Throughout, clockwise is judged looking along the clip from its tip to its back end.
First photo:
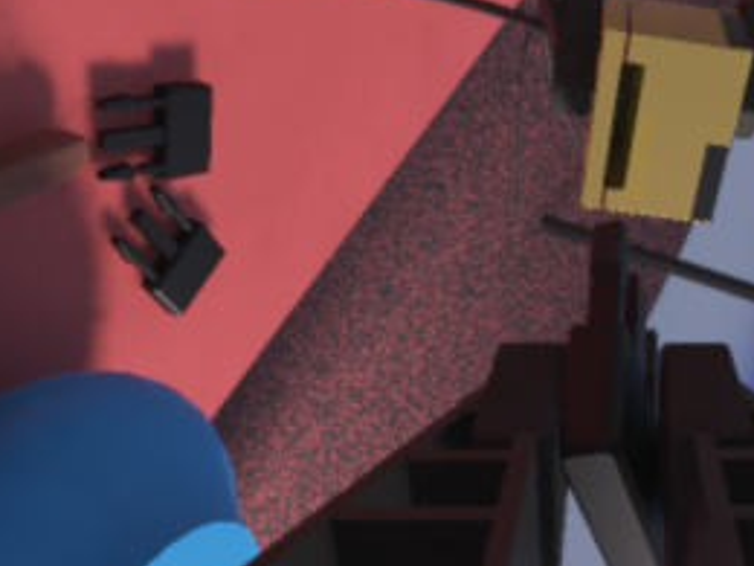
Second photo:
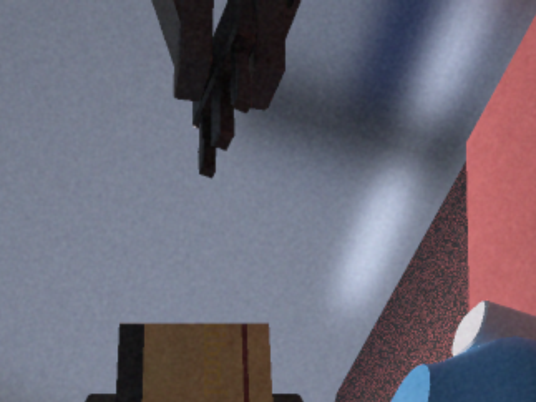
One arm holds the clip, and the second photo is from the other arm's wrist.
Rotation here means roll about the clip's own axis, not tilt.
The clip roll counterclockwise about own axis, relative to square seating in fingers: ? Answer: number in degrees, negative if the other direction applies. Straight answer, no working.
-14
